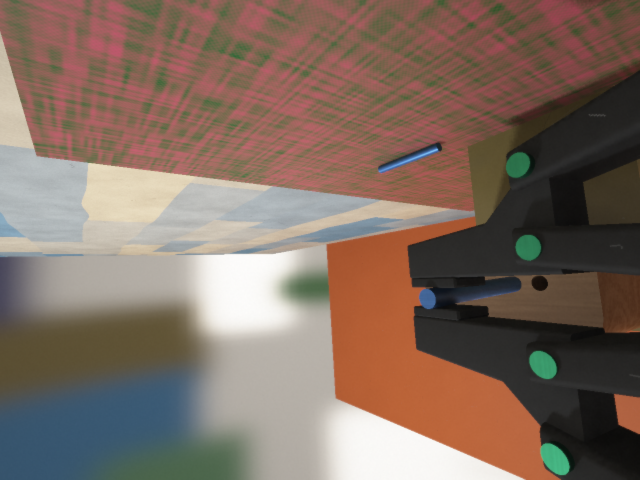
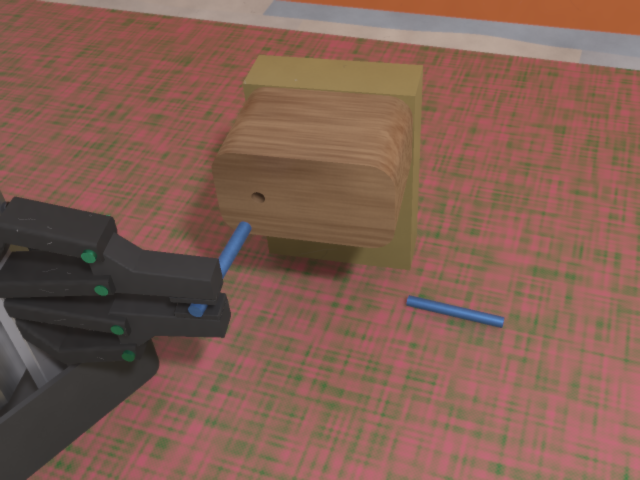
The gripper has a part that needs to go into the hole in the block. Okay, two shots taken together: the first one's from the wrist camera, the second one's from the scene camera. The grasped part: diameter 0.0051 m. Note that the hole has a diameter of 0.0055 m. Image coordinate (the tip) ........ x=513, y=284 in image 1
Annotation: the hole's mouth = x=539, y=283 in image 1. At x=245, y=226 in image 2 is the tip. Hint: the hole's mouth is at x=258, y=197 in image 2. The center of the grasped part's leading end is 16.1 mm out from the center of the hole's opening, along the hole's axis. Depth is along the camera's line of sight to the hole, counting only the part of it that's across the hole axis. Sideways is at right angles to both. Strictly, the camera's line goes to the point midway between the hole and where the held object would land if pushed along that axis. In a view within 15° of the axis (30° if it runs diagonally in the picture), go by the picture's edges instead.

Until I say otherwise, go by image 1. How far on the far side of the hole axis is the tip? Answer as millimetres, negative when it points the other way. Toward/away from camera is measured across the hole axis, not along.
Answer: -0.3
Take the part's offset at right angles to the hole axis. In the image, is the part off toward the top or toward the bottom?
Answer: Top
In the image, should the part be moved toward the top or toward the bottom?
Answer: Bottom
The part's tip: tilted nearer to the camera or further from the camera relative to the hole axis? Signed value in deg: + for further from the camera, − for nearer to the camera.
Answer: 4
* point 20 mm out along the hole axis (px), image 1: x=505, y=286
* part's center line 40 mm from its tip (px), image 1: x=436, y=297
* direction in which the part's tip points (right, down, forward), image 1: [0.83, -0.01, 0.56]
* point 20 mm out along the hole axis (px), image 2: x=242, y=232
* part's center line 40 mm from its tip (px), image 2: x=199, y=303
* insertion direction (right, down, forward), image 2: [0.23, -0.68, 0.70]
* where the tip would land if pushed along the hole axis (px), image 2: x=257, y=198
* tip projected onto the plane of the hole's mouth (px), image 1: x=540, y=281
